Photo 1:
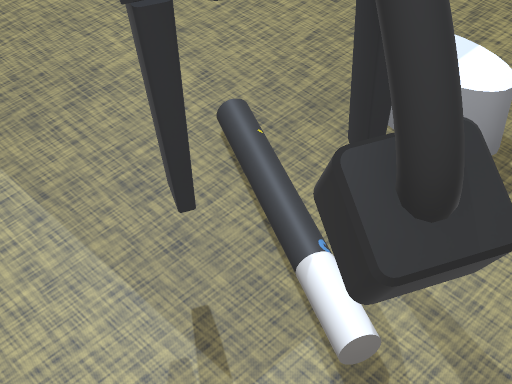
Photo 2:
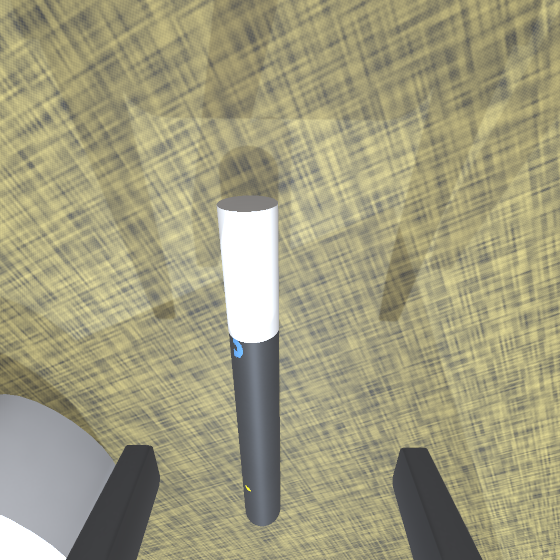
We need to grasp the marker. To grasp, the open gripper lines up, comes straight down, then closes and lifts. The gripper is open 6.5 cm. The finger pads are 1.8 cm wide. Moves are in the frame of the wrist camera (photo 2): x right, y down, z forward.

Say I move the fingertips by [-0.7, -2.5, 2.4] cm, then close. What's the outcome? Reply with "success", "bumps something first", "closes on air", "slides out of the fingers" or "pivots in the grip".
success

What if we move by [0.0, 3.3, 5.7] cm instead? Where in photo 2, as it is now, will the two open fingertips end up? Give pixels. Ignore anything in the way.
[203, 468] and [351, 469]
